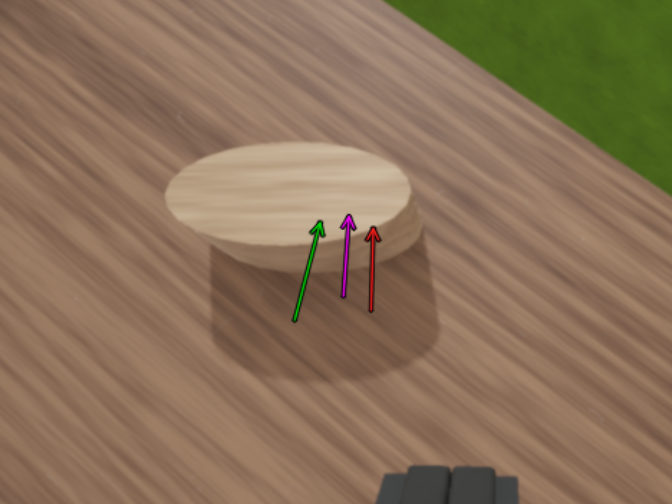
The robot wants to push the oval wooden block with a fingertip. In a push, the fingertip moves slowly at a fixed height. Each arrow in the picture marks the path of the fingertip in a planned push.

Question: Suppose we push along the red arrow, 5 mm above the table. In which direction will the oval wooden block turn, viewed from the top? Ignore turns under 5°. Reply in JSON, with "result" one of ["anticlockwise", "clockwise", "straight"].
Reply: {"result": "anticlockwise"}
